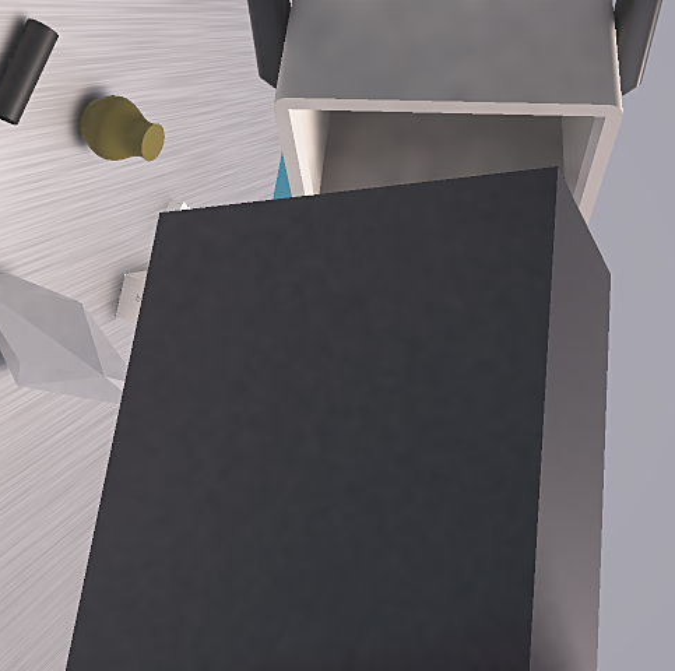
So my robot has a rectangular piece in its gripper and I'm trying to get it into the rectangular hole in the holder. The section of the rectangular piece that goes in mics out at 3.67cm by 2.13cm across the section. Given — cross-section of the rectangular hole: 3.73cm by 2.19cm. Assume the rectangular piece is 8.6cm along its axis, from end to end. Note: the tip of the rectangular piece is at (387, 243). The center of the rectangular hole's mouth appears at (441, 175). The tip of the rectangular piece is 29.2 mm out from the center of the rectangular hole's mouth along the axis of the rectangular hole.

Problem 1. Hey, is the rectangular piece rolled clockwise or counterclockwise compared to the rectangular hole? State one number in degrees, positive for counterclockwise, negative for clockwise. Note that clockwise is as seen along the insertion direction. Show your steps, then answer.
Across its tip, its midline runs from (227, 256) to (588, 227)
Matched to the rectangular hole, that would run from (196, 228) to (588, 260)
So it's rolled about 22° counterclockwise
=> 22
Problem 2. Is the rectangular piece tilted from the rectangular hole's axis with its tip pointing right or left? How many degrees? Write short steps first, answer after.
Tip at (387, 243)
30 mm back along its center line: (347, 578)
If it were straight, that would be at (360, 572)
The difference has a component of 16.0 px left
At about 12.62 px/mm, that's 16.0 / 12.62 = 1.3 mm
Its tail end leans asin(1.3 / 30) = 2° that way, so its tip points right
=> Right, 2 degrees
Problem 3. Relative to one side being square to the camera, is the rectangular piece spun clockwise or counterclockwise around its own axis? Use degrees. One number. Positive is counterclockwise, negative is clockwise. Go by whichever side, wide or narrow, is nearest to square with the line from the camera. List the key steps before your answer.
Across its tip, its midline runs from (227, 256) to (588, 227)
Square to the camera, that would run from (192, 220) to (584, 266)
So it's rolled about 27° counterclockwise
=> 27
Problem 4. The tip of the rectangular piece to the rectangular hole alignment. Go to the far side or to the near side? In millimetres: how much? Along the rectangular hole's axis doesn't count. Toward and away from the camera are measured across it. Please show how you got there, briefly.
Tip at (387, 243), rectangular hole at (441, 175)
Gap along the axis ≈ 29.2 mm
Pushed straight in, it lands at (405, 23)
Its miss has a component of 148.2 px to the near side
Scale that way ≈ 5.82 px/mm
Offset = 148.2 / 5.82 = 25.5 mm
=> Far side, 25.5 mm
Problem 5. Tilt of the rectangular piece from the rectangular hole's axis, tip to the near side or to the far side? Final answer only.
Near side
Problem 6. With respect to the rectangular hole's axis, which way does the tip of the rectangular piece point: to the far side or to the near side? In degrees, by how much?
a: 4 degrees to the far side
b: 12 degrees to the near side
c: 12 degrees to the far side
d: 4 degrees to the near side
b
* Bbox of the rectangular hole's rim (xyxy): [297, 115, 596, 226]
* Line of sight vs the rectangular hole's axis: 51 degrees
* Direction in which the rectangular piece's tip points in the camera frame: [0.12, -0.95, 0.28]
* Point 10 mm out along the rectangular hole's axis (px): (438, 234)
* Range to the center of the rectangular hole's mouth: 11.3 cm
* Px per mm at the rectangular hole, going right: 7.3
